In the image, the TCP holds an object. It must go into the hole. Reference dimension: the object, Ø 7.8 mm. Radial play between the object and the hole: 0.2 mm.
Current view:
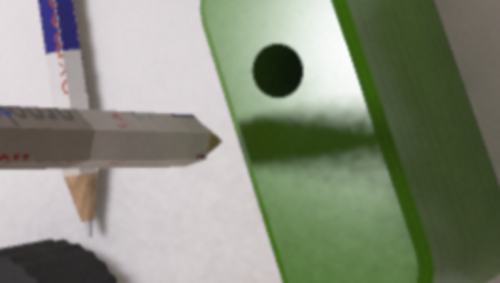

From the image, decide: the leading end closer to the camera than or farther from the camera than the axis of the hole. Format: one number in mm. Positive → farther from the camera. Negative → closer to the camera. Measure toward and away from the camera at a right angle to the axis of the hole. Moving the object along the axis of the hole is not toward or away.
8.6

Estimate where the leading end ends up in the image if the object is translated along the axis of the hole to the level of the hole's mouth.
[229, 140]

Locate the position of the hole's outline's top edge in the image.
[275, 43]

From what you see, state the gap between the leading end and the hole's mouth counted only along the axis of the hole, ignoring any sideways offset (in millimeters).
3.3

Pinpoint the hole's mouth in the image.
[277, 70]

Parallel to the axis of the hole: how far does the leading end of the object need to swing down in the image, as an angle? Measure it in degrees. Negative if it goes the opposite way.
-3

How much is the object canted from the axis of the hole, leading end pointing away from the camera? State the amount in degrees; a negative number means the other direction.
-1

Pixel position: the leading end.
[219, 141]

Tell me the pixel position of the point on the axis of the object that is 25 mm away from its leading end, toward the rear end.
[134, 140]

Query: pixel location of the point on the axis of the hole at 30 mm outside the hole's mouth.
[183, 71]
